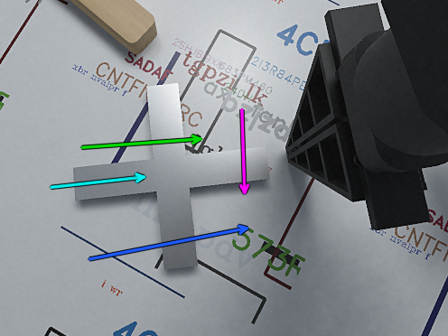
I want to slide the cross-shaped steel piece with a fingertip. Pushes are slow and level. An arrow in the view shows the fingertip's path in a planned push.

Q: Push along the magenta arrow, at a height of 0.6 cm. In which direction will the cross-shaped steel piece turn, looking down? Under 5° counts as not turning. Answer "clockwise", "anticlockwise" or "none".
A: clockwise
